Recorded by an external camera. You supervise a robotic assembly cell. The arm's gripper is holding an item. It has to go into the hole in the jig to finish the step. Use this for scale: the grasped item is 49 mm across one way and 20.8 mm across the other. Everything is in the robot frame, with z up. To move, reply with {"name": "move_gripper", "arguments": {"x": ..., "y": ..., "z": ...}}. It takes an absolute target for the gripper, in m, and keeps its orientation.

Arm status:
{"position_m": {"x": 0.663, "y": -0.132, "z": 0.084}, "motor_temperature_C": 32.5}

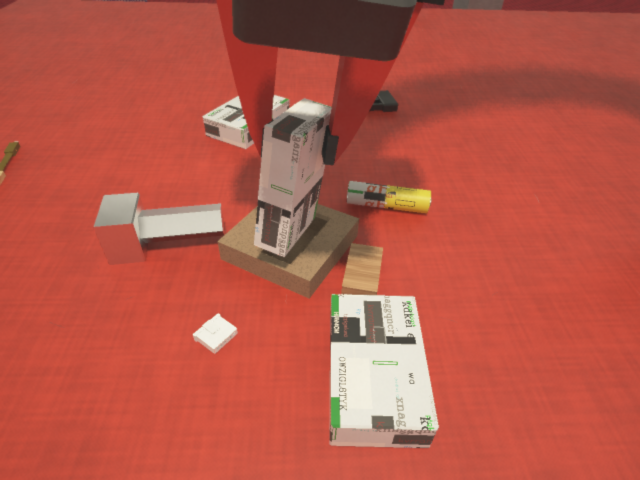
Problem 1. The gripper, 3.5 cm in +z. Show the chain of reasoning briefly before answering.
Now at {"x": 0.663, "y": -0.132, "z": 0.084}
Move by {"x": 0.000, "y": 0.000, "z": 0.035}
x: 0.663 + 0.000 = 0.663
y: -0.132 + 0.000 = -0.132
z: 0.084 + 0.035 = 0.119
Answer: {"name": "move_gripper", "arguments": {"x": 0.663, "y": -0.132, "z": 0.119}}

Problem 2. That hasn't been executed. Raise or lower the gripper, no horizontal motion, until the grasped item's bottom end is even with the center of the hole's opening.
{"name": "move_gripper", "arguments": {"x": 0.663, "y": -0.132, "z": 0.072}}
